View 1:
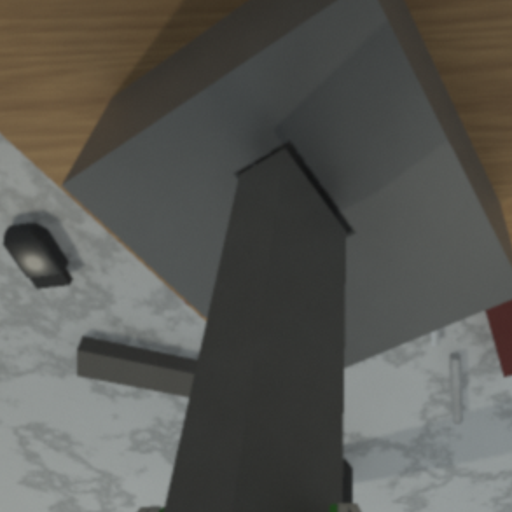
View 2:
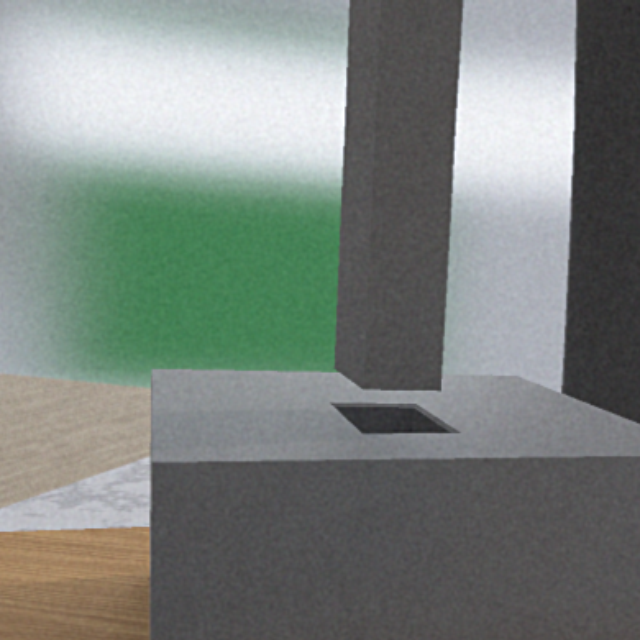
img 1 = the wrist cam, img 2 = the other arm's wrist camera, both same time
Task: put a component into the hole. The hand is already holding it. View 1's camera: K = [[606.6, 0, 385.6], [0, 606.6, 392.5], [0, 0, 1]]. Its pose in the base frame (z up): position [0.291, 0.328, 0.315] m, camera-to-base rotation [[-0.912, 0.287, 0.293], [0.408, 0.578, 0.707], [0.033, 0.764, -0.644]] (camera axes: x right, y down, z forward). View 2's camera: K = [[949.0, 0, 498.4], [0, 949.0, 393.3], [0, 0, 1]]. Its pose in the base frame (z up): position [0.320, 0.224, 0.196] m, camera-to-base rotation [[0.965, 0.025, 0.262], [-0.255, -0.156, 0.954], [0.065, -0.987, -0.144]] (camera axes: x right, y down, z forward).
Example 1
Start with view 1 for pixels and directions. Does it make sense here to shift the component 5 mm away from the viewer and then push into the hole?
Yes. It's already straight, so go ahead.
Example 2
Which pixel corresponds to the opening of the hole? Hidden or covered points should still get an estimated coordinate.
[297, 204]
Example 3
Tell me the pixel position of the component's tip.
[295, 204]
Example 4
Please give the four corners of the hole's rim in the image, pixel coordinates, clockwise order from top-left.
[236, 173], [289, 142], [353, 231], [304, 256]
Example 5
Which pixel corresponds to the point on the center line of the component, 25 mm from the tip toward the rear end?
[288, 263]
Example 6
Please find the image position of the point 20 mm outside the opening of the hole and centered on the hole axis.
[293, 247]
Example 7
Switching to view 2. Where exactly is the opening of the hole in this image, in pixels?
[391, 417]
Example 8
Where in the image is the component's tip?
[384, 379]
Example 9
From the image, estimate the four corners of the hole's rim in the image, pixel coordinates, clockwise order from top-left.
[333, 403], [413, 404], [457, 432], [365, 432]
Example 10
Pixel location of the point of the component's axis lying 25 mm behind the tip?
[390, 248]
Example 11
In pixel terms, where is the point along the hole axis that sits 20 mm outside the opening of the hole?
[396, 316]
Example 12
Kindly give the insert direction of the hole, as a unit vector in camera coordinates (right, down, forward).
[-0.07, 0.99, 0.14]
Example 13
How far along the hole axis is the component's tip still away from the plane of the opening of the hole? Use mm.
8 mm
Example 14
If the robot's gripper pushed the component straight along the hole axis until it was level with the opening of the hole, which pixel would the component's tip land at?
[382, 421]
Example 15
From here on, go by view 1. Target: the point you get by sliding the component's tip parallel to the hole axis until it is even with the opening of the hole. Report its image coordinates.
[297, 187]
